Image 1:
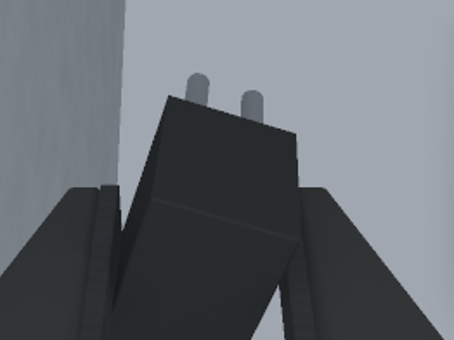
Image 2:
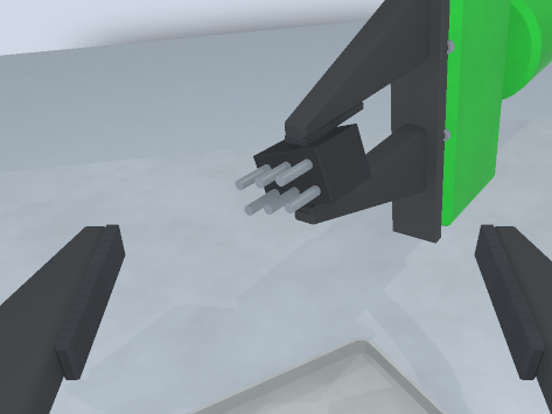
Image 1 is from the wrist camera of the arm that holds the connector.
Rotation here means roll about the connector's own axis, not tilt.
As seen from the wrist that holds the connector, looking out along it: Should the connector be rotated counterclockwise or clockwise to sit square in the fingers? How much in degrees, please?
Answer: counterclockwise, 17 deg

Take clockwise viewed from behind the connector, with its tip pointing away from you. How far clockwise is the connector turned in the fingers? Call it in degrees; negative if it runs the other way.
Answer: 17

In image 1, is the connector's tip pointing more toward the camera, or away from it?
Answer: away

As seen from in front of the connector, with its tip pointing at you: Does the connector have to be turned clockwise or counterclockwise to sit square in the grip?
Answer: clockwise

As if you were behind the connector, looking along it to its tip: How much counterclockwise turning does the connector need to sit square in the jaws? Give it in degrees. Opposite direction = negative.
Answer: 17
